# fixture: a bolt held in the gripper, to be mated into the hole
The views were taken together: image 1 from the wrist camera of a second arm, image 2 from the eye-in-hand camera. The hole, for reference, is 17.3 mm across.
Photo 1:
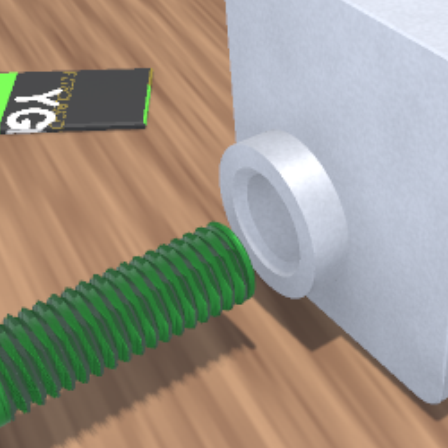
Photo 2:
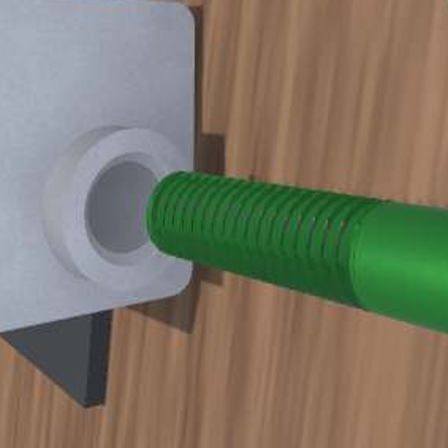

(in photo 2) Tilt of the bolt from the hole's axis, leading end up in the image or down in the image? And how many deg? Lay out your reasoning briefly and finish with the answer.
Leading end at x=178, y=212
50 mm back along its center line: x=409, y=262
If it were straight, that would be at x=410, y=267
The difference has a component of 4.5 px up in the image
At about 7.55 px/mm, that's 4.5 / 7.55 = 0.6 mm
Its rear end leans asin(0.6 / 50) = 1° that way, so its leading end points down in the image
=> down, 1°

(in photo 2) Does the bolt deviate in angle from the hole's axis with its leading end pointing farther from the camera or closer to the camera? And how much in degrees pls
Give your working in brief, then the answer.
If it were straight, the bolt would be seen about 40° from end-on
It's seen about 39° from end-on
Its rear end leans 40 - 39 = 1° closer to the camera, so its leading end points farther from the camera
=> farther, 1°

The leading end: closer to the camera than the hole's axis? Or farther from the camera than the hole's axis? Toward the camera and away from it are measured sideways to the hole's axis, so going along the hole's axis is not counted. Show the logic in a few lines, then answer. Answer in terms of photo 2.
Photo 2: leading end at x=178, y=212, hole at x=132, y=208
Photo 1: leading end at x=232, y=260, hole at x=264, y=222
Let g be the gap along the axis, d the offset away from photo 2's camera, and s the offset downward in photo 2
s ≈ -1.2 mm
In photo 2 it looks 8.3 mm out along the axis: 0.6 g + 0.8 d + 0.01 s = 8.3
In photo 1 it looks 8.1 mm out along the axis: 0.9 g + 0.37 d + 0.22 s = 8.1
Solving: g = 7.3 mm, d = 4.9 mm
=> farther
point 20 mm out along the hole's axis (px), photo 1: x=168, y=267
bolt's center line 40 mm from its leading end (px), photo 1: x=24, y=360
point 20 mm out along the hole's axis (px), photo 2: x=202, y=225
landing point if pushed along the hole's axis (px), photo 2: x=154, y=207
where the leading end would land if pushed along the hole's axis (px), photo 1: x=265, y=244

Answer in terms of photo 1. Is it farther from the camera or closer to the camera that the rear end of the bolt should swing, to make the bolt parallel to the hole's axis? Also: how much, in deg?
farther, 1°
